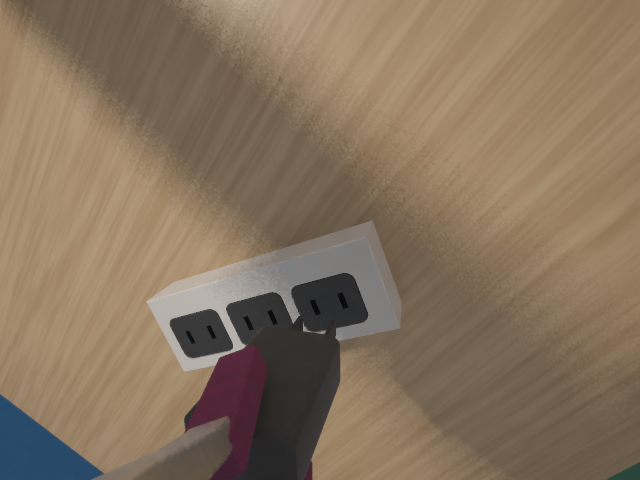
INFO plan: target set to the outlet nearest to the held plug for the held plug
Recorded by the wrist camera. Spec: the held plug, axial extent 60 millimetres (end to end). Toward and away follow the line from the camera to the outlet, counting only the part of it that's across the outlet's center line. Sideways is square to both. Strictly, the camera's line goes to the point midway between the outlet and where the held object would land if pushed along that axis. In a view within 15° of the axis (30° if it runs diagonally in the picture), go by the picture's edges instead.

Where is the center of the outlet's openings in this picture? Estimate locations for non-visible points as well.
[328, 304]
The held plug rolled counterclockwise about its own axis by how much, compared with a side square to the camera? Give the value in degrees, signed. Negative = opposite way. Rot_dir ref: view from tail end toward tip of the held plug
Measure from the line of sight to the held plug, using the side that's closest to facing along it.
28.5
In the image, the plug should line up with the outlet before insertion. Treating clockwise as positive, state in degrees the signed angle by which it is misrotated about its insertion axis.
+19.5°
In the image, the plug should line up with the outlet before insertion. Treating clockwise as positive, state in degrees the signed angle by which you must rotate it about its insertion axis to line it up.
-19.5°
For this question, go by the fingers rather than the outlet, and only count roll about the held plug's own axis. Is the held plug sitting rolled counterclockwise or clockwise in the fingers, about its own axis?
Clockwise
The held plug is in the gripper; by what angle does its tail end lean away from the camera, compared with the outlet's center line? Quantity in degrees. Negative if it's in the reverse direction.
-0.7
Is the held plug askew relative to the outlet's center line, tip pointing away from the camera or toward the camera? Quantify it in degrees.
Away, 0.7 degrees
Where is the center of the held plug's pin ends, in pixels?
[317, 325]
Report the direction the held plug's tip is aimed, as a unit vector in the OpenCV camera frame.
[0.29, -0.28, 0.92]
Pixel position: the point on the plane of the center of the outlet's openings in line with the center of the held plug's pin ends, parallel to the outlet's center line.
[328, 300]
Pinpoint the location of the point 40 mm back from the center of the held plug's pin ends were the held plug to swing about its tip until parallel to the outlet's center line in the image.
[281, 405]
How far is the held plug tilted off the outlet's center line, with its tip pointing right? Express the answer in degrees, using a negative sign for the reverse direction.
3.8
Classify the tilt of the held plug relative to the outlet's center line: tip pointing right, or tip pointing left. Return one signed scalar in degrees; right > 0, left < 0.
3.8
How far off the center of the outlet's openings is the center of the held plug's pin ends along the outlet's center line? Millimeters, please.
19 mm
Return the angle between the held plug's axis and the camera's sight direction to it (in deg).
34.5 degrees
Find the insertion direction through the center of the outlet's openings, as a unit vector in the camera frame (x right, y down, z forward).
[0.23, -0.32, 0.92]
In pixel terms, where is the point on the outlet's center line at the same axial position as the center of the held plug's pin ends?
[317, 329]
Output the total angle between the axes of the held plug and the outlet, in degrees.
3.9 degrees
